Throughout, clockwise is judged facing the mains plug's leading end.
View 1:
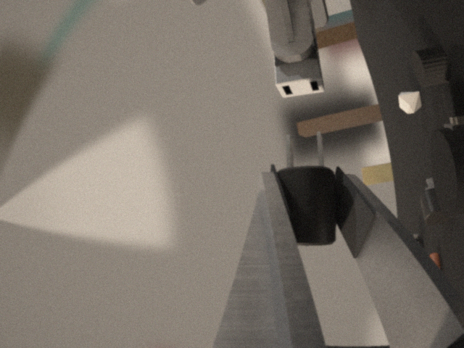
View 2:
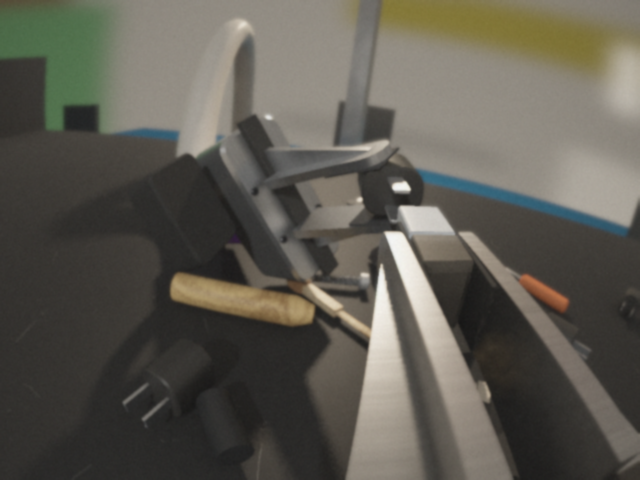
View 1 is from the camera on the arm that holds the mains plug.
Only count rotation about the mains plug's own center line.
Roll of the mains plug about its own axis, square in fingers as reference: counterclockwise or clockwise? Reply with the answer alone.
Clockwise
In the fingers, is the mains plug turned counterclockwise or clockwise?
Clockwise
